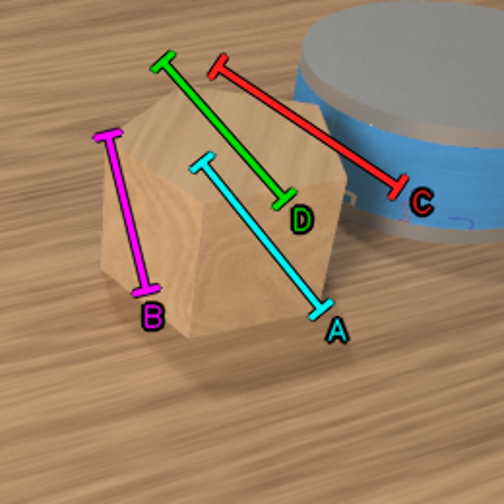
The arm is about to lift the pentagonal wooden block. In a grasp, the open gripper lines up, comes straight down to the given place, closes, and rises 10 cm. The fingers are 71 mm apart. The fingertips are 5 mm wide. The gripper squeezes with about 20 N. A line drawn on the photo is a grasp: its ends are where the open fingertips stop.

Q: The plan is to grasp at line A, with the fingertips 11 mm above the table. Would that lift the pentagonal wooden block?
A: Yes.
